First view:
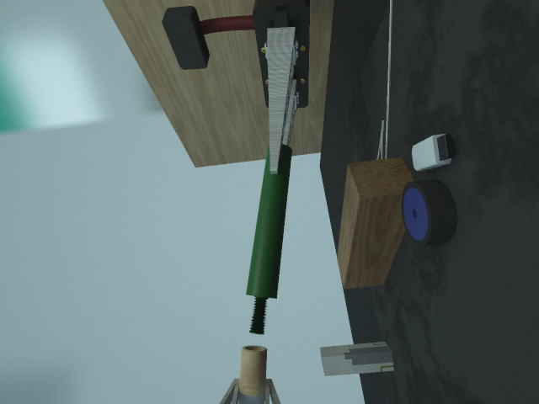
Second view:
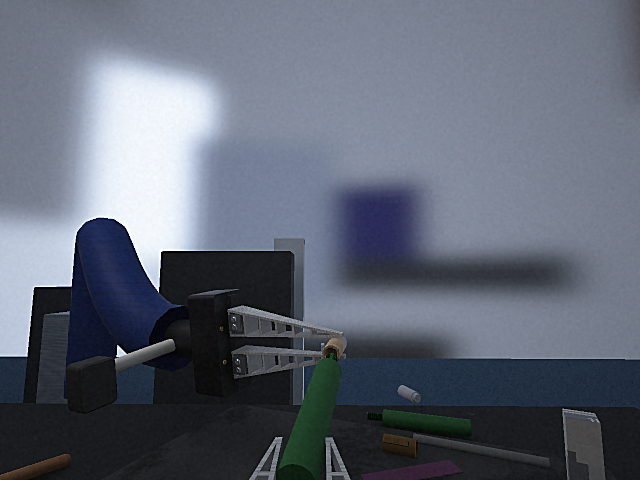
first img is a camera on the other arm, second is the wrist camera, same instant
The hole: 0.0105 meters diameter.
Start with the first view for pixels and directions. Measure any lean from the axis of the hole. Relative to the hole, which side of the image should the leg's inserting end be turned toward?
Right

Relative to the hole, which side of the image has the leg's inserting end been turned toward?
Left

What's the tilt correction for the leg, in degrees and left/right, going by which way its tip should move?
4.7° right

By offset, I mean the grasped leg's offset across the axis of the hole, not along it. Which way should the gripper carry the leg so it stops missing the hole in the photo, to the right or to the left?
It should carry it to the left.

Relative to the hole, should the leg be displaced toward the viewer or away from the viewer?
Toward the viewer

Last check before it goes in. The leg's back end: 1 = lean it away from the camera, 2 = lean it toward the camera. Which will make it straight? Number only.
2

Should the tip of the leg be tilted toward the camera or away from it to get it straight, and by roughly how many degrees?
Away from the camera, 4.6°

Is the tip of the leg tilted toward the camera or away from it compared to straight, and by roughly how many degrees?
Toward the camera, 4.6°
